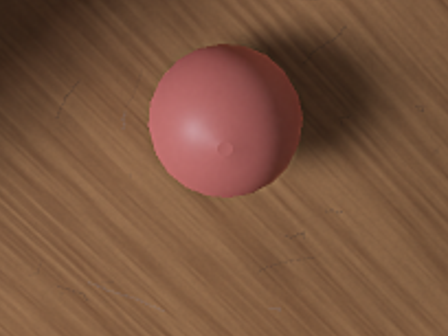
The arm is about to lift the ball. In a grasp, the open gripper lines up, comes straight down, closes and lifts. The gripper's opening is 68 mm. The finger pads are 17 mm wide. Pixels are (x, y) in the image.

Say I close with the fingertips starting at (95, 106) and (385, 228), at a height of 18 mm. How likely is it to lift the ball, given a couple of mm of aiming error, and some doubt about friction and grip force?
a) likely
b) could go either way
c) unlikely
a
